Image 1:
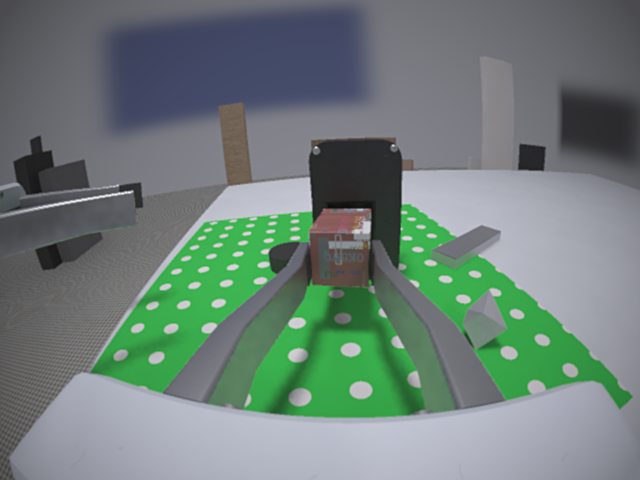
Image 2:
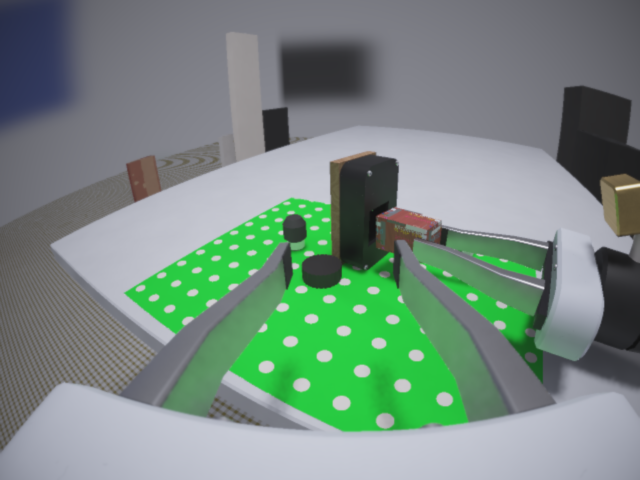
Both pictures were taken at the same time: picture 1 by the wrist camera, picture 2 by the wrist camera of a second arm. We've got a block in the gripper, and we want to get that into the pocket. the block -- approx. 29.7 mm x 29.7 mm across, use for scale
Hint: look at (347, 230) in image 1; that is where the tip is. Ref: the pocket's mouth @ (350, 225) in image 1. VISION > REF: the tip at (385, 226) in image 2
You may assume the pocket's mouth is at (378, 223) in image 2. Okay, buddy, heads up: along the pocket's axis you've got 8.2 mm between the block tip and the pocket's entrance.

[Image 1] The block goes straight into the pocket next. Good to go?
Not yet. Tilt the block's tail end 5.2 deg right and 3.3 deg to the far side, pivoting on its tip. Move the block 1.9 mm right and 0.6 mm to the near side. Then slide it straight in.
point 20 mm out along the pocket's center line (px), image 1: (351, 236)
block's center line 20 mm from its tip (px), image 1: (344, 241)
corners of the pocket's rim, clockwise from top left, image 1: (327, 204), (372, 203), (372, 245), (329, 246)
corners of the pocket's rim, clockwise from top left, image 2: (370, 212), (387, 203), (386, 232), (369, 244)
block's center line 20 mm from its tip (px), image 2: (404, 232)
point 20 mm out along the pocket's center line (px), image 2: (398, 228)
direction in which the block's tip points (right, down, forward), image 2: [-0.69, -0.26, 0.67]
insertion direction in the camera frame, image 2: [-0.76, -0.28, 0.59]
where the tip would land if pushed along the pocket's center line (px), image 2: (377, 224)
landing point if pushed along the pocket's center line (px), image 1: (347, 226)
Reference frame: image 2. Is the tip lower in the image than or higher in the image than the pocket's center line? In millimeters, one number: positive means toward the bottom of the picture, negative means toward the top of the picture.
1.4
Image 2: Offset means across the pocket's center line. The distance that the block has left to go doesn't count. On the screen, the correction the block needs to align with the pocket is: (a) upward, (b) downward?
(a) upward
